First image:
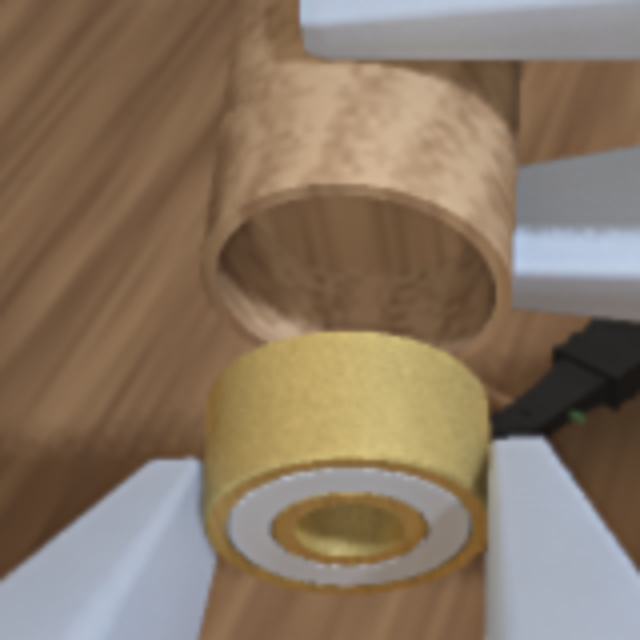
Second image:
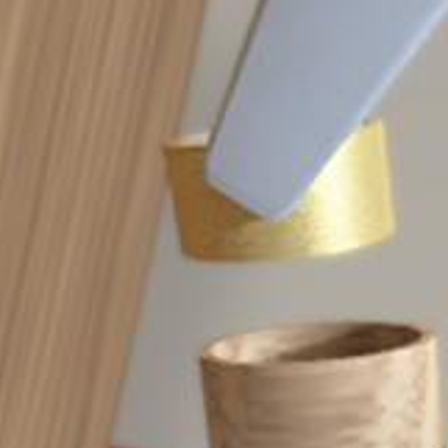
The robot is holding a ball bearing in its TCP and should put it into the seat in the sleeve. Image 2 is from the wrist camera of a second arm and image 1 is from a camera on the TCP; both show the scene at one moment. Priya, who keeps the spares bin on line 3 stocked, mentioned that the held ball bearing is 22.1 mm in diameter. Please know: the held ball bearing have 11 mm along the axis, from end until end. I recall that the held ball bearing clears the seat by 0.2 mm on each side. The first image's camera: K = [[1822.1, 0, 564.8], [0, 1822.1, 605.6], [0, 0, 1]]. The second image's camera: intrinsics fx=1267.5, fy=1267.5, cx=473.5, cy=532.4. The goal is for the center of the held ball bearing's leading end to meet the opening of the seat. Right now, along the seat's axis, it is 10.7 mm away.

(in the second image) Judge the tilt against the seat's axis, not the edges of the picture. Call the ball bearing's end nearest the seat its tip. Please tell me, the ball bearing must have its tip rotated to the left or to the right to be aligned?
To the left.
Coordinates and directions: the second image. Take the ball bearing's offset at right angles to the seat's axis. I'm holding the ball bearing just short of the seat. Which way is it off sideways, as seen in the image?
Left.
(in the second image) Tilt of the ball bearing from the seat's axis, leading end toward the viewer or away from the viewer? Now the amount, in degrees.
4° away
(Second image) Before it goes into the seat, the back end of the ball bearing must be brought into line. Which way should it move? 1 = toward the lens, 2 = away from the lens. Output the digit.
2
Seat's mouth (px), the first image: [357, 288]
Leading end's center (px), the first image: [348, 411]
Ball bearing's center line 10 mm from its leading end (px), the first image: [349, 522]
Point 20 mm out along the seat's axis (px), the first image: [338, 499]
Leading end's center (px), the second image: [288, 239]
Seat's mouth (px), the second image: [317, 341]
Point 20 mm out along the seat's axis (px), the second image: [297, 144]
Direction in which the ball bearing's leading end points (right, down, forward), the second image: [0.09, 0.91, 0.40]
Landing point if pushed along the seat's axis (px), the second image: [298, 341]
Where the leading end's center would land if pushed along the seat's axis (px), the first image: [358, 303]
